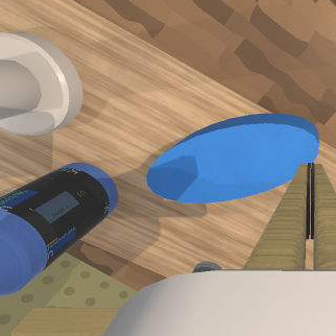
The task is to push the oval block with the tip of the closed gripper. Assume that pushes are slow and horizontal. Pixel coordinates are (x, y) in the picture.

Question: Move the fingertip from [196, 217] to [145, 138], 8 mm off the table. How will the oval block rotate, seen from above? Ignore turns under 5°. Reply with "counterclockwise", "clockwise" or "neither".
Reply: clockwise
